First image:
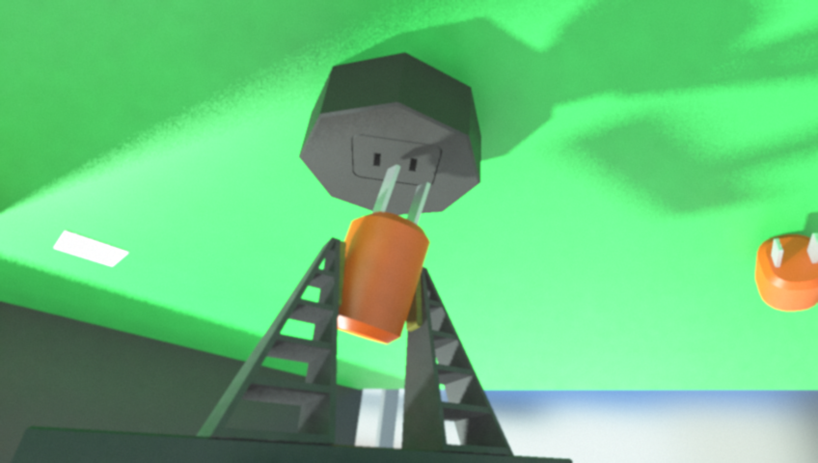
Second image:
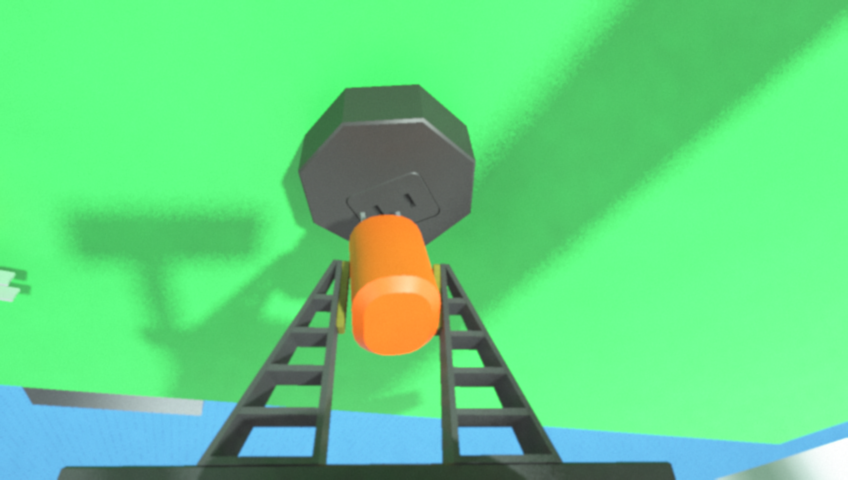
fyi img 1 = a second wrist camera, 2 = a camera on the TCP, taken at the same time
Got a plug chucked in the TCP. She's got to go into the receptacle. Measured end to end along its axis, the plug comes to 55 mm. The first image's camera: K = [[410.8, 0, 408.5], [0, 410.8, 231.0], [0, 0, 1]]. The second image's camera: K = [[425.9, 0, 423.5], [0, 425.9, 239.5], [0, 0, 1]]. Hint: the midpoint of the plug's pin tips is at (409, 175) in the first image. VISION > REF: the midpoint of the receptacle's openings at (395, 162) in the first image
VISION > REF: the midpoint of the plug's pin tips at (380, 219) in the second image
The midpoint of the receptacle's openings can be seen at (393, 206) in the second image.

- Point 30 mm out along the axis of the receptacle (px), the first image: (384, 239)
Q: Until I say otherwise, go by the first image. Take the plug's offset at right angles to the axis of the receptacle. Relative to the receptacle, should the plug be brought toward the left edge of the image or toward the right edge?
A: It should be brought toward the left edge.
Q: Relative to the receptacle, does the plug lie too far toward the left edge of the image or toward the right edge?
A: It lies too far toward the right edge.
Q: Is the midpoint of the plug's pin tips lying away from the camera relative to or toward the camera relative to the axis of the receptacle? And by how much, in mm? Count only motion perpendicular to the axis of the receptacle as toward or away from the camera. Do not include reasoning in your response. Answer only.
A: Away, 0.4 mm
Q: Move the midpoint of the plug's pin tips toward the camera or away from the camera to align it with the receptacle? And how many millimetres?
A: Toward, 0.4 mm
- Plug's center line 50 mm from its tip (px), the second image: (395, 311)
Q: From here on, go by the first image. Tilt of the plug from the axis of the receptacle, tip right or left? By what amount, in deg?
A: Right, 11 degrees
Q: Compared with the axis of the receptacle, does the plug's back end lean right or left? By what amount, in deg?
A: Left, 11 degrees
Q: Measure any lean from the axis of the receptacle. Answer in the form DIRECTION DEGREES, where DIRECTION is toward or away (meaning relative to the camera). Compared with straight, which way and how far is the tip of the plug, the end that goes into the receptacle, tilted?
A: toward 11
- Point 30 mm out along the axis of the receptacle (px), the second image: (396, 269)
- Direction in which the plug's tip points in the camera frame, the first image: [0.30, -0.91, 0.29]
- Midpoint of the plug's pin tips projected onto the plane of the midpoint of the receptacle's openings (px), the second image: (380, 210)
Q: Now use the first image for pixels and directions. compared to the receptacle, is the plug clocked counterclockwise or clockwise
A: clockwise
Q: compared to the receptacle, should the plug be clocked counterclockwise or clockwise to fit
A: counterclockwise
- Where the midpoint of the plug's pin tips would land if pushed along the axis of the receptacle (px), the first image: (411, 165)
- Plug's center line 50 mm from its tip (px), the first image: (361, 316)
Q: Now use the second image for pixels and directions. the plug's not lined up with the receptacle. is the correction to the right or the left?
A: to the right
